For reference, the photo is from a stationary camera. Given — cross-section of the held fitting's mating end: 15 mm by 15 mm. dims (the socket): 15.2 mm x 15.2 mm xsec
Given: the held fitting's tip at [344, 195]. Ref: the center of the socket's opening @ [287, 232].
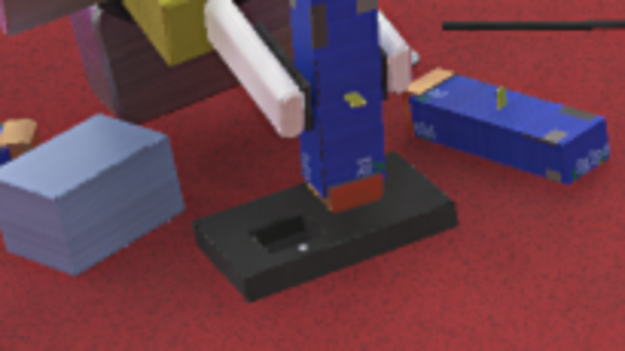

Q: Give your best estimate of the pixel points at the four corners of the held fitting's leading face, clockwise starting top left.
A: [312, 190], [356, 177], [377, 200], [333, 214]

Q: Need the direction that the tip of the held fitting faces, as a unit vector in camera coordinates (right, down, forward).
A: [-0.06, 0.83, 0.56]

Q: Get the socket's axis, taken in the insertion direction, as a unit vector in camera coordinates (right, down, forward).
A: [0.08, 0.87, 0.49]

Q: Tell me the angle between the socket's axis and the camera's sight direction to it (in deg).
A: 62°

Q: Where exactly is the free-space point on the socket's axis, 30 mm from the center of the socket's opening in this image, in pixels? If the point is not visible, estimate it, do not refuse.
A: [266, 132]

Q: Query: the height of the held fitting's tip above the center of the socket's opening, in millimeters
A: 8.6 mm

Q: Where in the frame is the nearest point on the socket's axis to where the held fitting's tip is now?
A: [281, 204]

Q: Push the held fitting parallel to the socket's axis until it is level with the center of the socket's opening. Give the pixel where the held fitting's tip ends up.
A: [350, 223]

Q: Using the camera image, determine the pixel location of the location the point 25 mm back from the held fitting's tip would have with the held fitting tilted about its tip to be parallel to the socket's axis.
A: [328, 112]

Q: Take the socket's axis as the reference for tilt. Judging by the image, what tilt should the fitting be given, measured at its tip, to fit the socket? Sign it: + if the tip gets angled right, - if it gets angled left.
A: 6°

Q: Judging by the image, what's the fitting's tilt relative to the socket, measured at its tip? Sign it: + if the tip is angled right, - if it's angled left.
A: -6°

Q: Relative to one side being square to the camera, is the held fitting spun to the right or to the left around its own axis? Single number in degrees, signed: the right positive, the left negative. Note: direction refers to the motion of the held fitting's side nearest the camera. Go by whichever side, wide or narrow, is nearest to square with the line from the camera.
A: 24

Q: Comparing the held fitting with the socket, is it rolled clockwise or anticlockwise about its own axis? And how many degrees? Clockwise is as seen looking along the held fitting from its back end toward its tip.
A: anticlockwise, 2°

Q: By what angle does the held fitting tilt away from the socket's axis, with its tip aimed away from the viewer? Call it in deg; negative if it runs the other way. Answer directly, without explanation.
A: 6

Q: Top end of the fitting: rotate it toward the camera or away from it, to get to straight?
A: Away

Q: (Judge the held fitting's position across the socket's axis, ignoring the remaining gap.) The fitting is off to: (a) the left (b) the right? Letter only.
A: b

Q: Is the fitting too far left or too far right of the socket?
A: right
